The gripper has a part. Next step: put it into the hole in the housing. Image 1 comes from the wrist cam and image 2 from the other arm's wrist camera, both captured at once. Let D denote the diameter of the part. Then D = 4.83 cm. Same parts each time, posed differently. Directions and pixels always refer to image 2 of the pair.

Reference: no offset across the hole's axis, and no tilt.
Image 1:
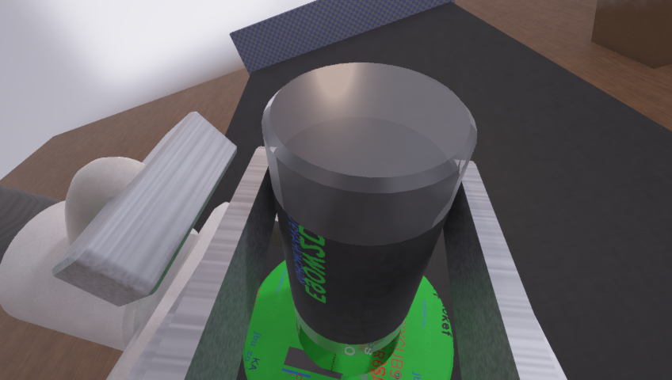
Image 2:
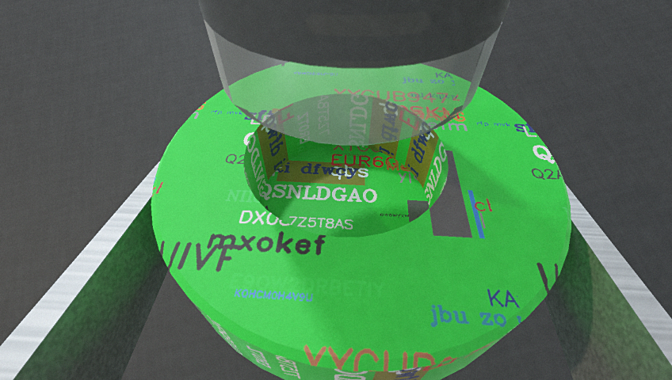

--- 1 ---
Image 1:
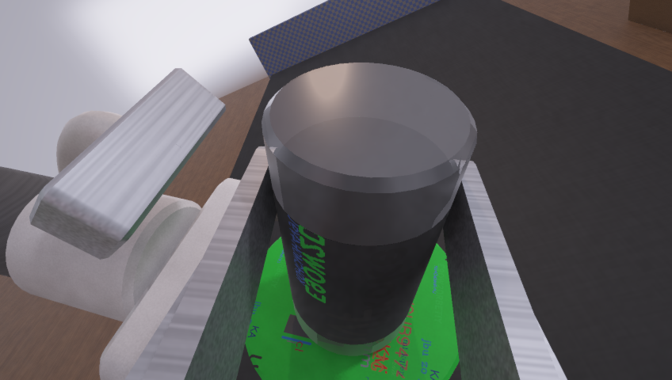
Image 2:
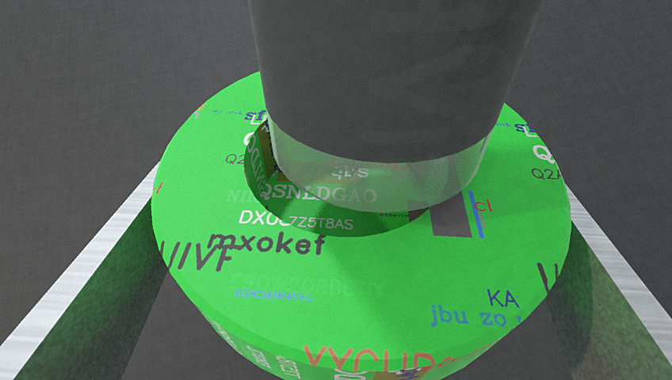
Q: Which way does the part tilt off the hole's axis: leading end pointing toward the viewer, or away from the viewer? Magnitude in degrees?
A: 5 degrees toward
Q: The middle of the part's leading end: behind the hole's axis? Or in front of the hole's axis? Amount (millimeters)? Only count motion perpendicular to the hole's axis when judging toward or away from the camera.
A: 0.9 mm behind
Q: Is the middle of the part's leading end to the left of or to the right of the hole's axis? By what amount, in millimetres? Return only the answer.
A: 6.8 mm right
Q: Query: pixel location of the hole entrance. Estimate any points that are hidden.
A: [345, 151]
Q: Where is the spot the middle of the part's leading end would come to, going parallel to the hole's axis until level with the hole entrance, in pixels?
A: [373, 151]
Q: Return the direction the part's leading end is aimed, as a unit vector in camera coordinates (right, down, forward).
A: [0.00, 0.71, 0.70]
